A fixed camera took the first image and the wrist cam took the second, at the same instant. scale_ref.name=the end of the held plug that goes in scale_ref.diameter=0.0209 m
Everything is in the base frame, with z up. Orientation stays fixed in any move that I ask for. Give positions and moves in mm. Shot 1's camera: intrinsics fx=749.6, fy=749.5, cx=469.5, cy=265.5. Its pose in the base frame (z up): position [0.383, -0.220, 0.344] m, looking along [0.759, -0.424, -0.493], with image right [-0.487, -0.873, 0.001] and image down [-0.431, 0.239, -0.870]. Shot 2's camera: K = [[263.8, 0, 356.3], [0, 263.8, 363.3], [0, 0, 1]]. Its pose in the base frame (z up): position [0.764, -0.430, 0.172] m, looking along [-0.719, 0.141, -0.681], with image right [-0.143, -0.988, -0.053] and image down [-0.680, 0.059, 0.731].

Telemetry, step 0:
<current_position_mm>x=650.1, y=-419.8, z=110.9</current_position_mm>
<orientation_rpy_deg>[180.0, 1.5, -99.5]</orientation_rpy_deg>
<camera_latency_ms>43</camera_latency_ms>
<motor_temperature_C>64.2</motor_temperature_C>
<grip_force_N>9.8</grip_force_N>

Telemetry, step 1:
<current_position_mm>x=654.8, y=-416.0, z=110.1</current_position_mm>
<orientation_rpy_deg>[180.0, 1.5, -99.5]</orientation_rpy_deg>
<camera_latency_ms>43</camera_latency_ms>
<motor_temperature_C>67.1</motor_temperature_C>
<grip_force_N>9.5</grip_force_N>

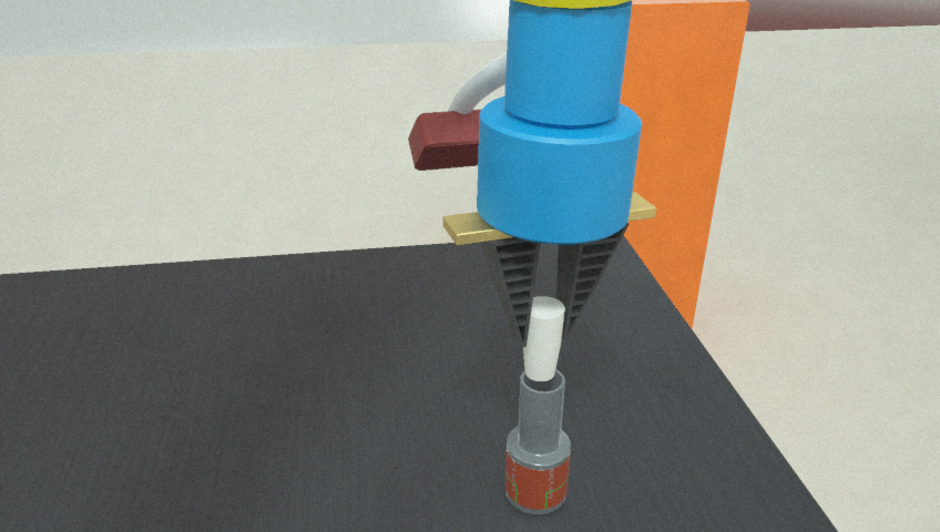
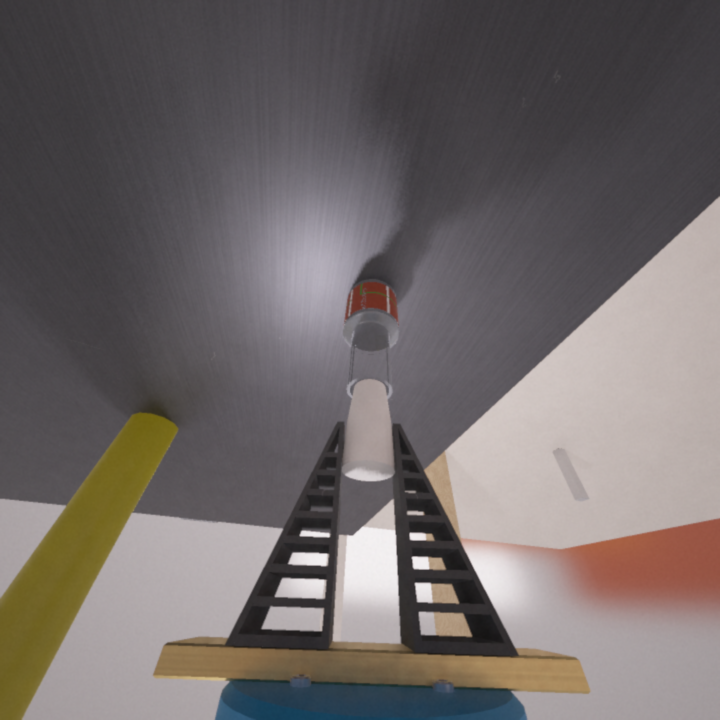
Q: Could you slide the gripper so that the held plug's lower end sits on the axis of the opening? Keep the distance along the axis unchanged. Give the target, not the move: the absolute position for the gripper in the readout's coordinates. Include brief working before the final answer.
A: Now at x=654.8, y=-416.0, z=110.1
Move by x=-4.1, y=0.7, z=0.0
x: 654.8 - 4.1 = 650.7
y: -416.0 + 0.7 = -415.3
z: 110.1 + 0.0 = 110.1
=> x=650.7, y=-415.3, z=110.1

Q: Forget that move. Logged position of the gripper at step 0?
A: x=650.1, y=-419.8, z=110.9

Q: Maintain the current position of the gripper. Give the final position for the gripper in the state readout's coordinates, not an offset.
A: x=654.8, y=-416.0, z=110.1
